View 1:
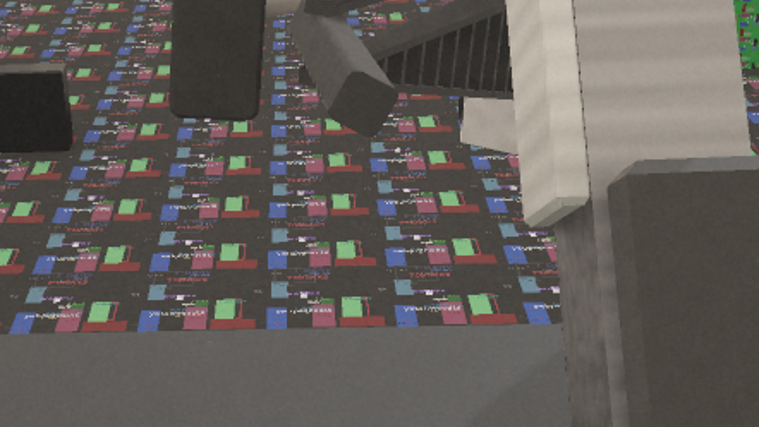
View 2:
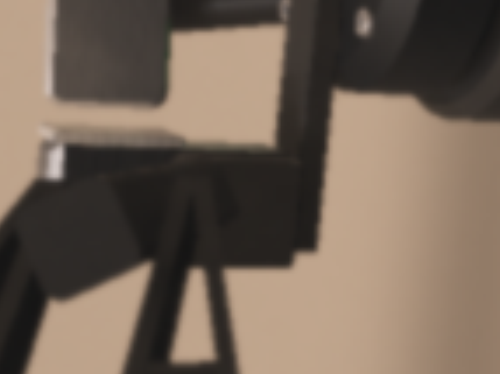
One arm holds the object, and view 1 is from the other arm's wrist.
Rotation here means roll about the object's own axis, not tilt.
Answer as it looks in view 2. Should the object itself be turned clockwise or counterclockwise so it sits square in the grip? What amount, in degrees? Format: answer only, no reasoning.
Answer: clockwise, 24°
